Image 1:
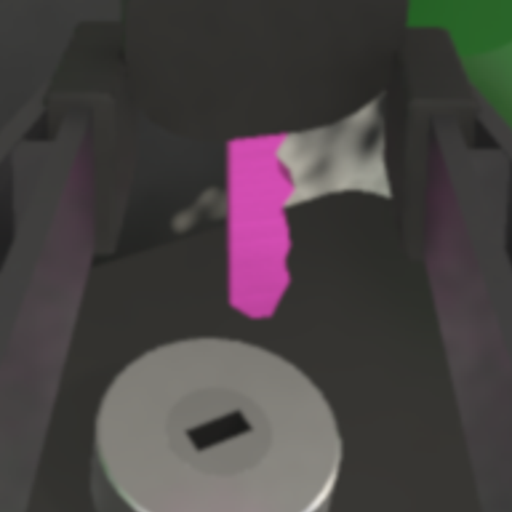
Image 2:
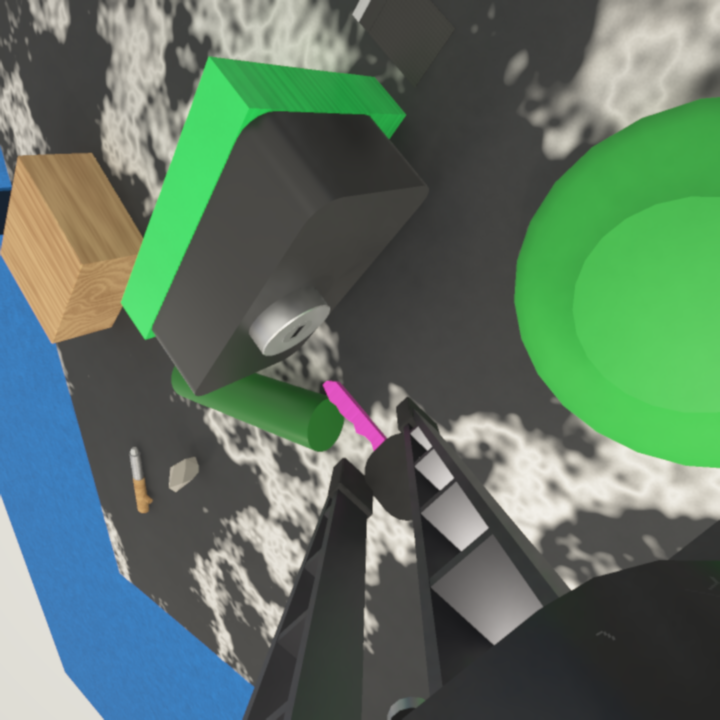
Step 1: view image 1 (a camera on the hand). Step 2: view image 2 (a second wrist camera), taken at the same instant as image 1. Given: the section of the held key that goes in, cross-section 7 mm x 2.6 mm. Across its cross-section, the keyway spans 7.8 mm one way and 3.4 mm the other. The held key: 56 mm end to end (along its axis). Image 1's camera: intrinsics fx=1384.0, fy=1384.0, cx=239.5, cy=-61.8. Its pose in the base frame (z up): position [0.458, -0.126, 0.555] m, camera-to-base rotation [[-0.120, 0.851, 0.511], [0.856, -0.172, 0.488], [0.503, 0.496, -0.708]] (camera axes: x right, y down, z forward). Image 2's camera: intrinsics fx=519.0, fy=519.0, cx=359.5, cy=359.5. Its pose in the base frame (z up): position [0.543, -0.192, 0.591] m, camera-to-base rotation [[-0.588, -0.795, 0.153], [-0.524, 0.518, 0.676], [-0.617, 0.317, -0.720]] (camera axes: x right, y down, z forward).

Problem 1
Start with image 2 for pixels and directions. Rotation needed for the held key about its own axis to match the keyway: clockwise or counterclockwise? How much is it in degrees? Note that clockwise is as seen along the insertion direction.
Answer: 21° counterclockwise
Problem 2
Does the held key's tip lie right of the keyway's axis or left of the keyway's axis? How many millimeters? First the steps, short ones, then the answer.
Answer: Tip at [326, 382], keyway at [297, 331]
Gap along the axis ≈ 21.7 mm
Pushed straight in, it lands at [292, 335]
Its miss has a component of 6.1 px left
Scale that way ≈ 2.74 px/mm
Offset = 6.1 / 2.74 = 2.2 mm
So: 2.2 mm left
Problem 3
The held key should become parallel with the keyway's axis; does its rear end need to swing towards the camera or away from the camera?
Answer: away
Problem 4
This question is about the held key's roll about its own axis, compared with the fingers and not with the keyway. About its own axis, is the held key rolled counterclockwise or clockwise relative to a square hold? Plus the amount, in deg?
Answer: 10° counterclockwise
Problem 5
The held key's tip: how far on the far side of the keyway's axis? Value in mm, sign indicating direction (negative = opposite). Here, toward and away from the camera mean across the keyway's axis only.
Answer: +0.2
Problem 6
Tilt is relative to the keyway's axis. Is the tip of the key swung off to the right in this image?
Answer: No.
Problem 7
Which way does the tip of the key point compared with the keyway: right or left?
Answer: Left
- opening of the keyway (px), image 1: [219, 430]
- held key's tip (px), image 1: [260, 306]
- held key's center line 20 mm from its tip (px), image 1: [262, 189]
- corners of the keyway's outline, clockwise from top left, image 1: [184, 431], [239, 409], [253, 430], [197, 452]
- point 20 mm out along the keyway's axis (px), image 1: [238, 312]
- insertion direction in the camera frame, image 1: [-0.12, 0.85, 0.51]
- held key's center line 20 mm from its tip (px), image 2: [361, 424]
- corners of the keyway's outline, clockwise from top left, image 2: [298, 326], [305, 324], [296, 336], [289, 338]
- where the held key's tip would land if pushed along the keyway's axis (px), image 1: [237, 435]
